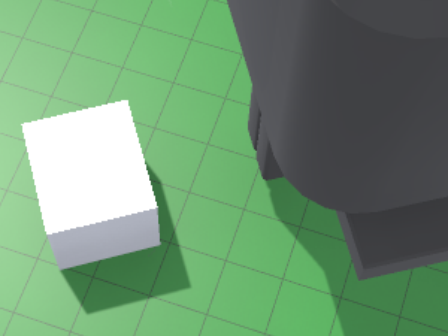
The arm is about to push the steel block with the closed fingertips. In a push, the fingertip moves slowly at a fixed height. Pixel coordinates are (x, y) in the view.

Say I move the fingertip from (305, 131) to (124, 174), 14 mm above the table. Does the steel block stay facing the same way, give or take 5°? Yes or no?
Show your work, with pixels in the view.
In the view, it goes mostly left.
The center of mass is at (92, 186).
The push's line passes through the center of mass.
Pushing left, through the center of mass, slides it with almost no turn.
Answer: Yes
